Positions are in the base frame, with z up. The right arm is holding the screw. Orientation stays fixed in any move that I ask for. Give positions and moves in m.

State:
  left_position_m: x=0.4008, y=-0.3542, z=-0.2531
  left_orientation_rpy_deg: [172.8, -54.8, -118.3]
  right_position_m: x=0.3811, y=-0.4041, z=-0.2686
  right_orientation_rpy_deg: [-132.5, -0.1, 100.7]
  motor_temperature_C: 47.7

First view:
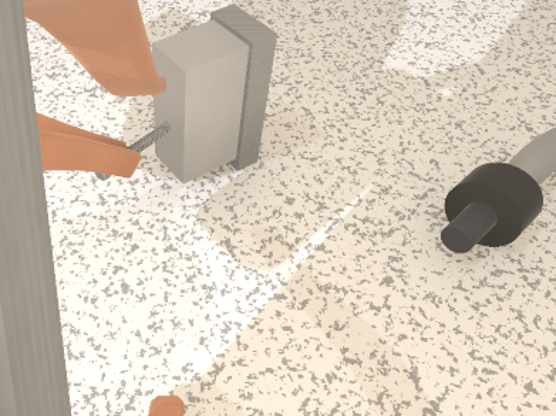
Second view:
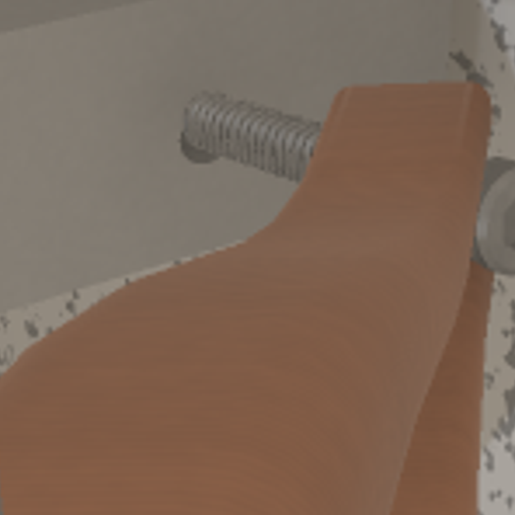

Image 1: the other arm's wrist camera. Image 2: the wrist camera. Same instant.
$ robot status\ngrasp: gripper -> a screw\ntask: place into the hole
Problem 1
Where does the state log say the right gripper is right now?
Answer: x=0.3811, y=-0.4041, z=-0.2686
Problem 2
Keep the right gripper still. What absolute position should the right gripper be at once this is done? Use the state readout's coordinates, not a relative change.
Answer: x=0.3811, y=-0.4041, z=-0.2686
